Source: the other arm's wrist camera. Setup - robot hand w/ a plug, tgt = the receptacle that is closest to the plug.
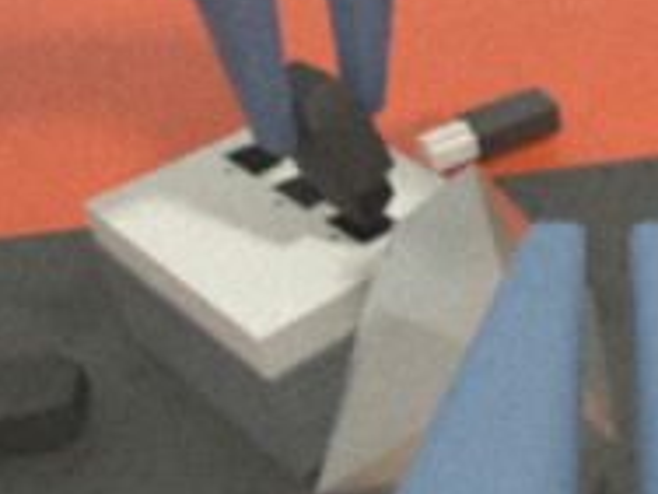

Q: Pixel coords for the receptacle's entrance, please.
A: [363, 222]
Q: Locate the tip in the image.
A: [365, 201]
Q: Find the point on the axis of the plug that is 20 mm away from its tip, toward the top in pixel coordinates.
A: [328, 134]
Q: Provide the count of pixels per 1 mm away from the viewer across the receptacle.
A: 2.3
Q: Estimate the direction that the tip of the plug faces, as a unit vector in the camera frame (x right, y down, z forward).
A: [0.29, 0.69, 0.66]
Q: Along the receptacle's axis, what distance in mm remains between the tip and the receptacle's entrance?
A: 7.2 mm
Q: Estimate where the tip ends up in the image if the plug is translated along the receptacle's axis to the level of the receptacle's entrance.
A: [371, 227]
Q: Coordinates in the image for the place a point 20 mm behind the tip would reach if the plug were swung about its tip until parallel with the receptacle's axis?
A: [350, 125]
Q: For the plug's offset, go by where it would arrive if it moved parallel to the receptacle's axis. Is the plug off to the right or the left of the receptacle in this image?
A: The right
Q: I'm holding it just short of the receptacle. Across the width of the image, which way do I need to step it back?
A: To the left.
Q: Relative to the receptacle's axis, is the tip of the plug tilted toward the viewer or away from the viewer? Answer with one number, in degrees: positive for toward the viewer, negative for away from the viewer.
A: -3.2
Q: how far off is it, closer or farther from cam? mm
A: closer, 2.5 mm
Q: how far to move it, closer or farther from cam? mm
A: farther, 2.5 mm
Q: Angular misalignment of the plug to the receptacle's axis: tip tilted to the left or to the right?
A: right
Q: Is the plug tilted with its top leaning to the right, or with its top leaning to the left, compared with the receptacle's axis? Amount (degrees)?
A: 14.7° left
